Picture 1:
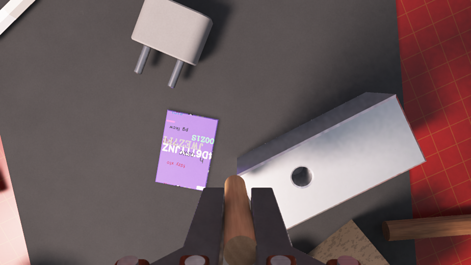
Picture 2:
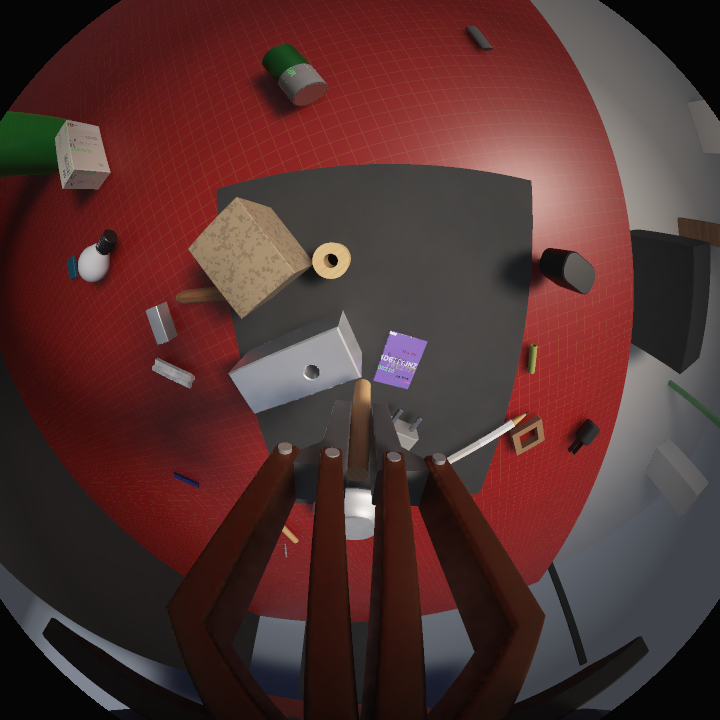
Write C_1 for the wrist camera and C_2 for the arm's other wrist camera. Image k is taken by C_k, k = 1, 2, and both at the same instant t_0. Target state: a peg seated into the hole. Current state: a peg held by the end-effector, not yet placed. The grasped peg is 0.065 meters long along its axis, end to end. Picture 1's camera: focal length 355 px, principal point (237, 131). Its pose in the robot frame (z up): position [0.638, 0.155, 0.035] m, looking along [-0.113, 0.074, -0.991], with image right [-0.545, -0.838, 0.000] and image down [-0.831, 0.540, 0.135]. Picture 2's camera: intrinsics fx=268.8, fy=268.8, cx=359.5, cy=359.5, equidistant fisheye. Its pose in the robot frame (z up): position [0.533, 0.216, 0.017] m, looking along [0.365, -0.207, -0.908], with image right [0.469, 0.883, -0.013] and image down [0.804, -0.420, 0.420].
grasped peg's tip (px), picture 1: (235, 185)
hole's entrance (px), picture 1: (302, 177)
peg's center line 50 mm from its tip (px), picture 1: (239, 229)
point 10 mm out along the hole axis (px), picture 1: (306, 182)
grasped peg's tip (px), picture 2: (362, 386)
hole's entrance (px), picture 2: (311, 372)
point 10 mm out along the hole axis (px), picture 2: (308, 380)
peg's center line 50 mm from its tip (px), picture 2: (358, 447)
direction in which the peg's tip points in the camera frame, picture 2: [0.05, -0.43, 0.90]
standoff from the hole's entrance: 11.7 mm
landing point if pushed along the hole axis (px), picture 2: (362, 376)
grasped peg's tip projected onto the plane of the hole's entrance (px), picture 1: (235, 178)
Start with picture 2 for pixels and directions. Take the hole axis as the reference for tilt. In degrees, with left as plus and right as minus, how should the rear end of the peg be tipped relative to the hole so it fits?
-2°
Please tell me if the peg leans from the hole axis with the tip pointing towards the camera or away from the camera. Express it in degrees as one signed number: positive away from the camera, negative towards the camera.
-1
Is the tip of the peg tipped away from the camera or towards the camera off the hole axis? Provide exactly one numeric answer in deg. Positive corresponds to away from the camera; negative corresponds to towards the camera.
-1
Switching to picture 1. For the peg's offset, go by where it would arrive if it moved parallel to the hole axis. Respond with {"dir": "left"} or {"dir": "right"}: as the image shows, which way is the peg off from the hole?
{"dir": "left"}
